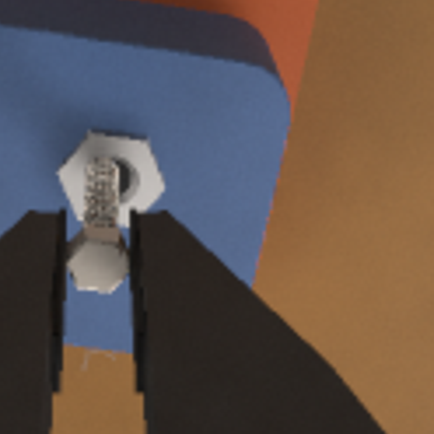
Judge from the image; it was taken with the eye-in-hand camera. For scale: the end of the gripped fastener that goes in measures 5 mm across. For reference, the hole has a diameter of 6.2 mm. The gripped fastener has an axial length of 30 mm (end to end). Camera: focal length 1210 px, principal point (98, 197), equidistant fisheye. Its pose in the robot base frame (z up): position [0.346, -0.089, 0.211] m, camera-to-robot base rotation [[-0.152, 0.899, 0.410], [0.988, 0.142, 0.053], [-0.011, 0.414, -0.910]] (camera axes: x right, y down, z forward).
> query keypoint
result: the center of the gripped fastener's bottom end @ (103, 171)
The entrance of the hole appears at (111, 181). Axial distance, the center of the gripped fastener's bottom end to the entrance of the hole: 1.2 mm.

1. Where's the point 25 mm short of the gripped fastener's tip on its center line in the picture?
(98, 249)
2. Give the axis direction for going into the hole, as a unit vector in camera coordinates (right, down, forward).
[0.01, -0.41, 0.91]
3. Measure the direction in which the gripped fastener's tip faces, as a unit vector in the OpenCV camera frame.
[0.03, -0.44, 0.90]
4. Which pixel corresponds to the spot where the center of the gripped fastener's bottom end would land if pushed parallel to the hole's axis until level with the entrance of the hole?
(103, 168)
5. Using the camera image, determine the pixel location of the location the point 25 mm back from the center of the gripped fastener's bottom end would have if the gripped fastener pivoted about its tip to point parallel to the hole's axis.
(101, 245)
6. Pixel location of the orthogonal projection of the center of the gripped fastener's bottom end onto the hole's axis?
(111, 184)
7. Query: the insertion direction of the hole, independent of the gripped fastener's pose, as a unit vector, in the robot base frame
[0.00, 0.00, -1.00]
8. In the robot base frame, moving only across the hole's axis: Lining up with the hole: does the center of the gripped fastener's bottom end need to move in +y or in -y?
+y
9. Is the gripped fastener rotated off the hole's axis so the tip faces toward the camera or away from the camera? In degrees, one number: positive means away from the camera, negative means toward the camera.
-1
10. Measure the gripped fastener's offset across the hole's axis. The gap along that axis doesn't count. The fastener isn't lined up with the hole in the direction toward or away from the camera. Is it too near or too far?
Too near
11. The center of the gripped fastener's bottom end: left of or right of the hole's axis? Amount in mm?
left, 1 mm
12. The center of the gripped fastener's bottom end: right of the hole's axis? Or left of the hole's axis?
left
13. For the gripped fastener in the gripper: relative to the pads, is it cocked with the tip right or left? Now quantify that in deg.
right, 2 deg
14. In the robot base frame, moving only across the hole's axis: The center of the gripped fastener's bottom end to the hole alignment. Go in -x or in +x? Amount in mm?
+x, 2 mm
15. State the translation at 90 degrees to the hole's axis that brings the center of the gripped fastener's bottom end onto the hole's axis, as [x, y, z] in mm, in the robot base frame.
[2.0, 1.6, 0.0]
